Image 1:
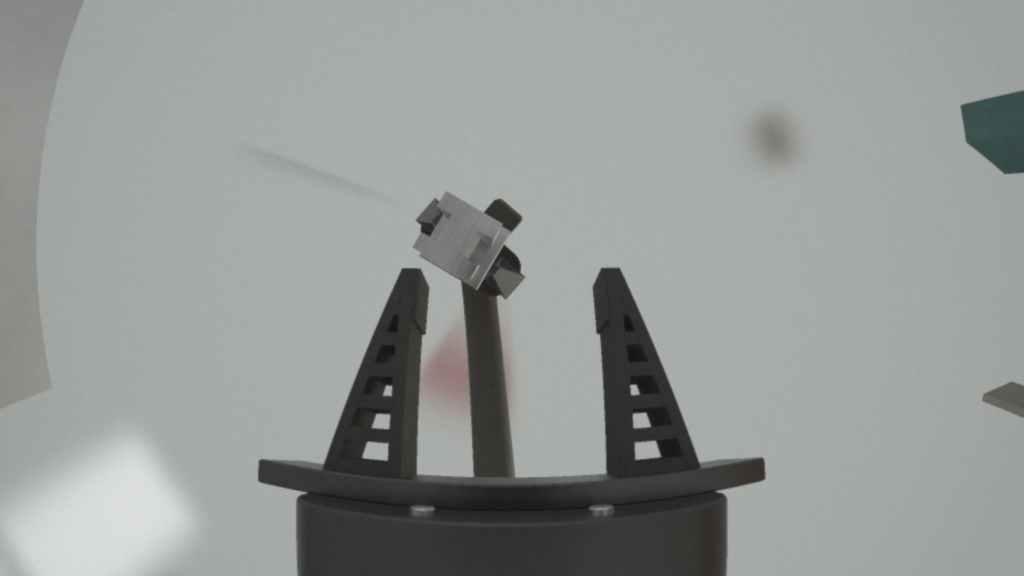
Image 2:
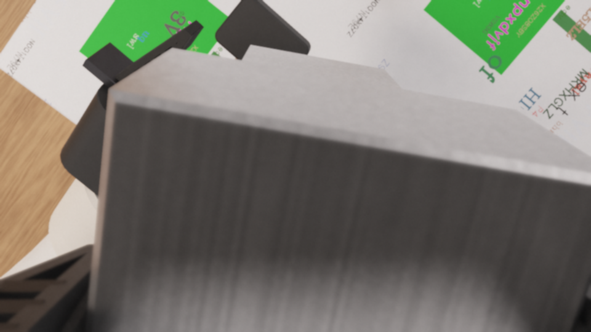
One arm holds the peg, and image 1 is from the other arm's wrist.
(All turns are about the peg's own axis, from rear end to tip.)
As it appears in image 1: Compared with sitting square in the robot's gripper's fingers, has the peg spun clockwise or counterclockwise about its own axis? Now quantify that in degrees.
counterclockwise, 11 deg
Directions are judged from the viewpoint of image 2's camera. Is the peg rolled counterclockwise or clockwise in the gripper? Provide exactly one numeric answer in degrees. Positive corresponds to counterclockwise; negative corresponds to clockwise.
-11
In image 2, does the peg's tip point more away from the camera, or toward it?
away
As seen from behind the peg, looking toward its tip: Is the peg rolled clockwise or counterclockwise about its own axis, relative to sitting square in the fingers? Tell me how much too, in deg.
clockwise, 11 deg
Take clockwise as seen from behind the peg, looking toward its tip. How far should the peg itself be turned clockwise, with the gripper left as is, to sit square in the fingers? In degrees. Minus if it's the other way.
-11
